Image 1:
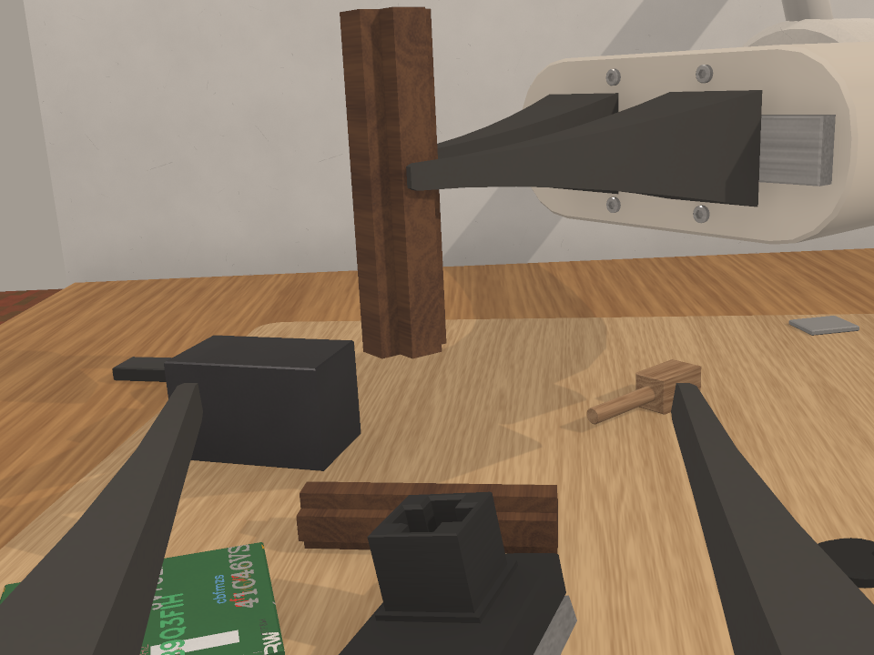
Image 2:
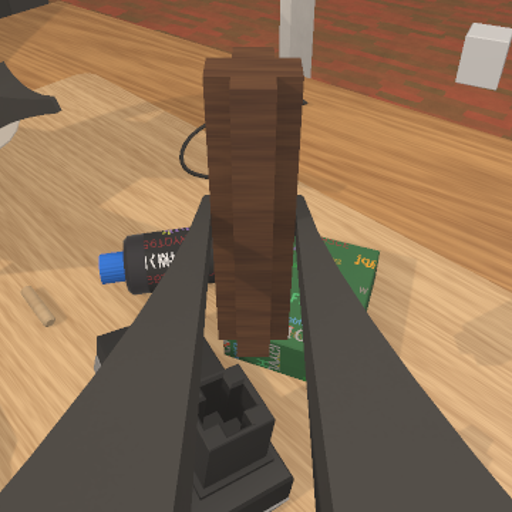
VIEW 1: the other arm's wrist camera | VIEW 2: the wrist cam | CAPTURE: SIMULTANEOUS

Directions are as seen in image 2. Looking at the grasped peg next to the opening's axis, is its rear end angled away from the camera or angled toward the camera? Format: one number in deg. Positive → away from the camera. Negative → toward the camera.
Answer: -7

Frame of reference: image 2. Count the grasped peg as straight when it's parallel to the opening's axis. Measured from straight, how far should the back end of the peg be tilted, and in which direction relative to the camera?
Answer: 7°, away from the camera

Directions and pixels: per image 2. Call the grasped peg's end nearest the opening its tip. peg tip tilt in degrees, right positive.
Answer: 7

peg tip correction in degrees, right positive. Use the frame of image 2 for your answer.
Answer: -7

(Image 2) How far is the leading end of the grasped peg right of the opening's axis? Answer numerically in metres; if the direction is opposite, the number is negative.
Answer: 0.0041

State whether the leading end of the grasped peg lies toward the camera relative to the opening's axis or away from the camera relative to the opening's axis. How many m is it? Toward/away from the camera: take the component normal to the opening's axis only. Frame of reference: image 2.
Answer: Toward, 0.0049 m

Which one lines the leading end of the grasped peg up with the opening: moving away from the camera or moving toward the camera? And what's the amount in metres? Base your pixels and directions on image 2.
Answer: Away, 0.0049 m

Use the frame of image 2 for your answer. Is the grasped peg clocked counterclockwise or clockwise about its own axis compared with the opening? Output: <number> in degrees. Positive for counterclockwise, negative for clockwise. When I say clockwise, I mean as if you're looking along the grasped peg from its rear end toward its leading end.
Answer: -31

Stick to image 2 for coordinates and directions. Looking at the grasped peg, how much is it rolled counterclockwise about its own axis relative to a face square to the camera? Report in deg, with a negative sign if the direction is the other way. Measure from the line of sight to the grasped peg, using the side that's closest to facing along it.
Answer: 0
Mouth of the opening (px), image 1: (430, 512)
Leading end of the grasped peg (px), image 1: (405, 347)
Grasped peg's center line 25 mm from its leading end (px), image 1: (399, 248)
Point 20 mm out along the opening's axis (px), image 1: (413, 438)
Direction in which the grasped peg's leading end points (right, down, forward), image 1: [0.05, 0.97, 0.25]
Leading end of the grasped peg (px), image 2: (253, 327)
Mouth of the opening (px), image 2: (225, 403)
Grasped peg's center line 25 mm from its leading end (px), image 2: (253, 265)
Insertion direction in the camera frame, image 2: [-0.14, 0.86, 0.49]
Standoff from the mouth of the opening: 0.0420 m
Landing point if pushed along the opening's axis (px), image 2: (235, 419)
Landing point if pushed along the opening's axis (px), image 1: (440, 502)

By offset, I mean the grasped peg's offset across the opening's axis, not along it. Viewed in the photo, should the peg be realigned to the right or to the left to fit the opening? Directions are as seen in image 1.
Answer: Left

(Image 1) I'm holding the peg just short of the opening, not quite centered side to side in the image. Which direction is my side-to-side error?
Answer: Rightward.
